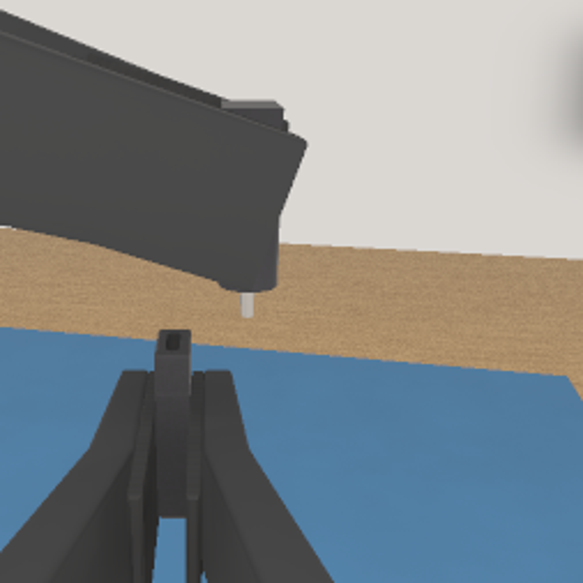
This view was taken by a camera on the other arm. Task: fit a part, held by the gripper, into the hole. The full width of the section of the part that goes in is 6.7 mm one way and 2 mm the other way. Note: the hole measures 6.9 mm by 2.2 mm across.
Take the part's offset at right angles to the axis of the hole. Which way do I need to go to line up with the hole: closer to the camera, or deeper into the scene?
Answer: Closer to the camera.
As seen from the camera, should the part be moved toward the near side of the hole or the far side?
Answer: near
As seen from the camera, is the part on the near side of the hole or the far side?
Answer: far
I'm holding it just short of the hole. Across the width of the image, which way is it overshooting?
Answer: To the right.
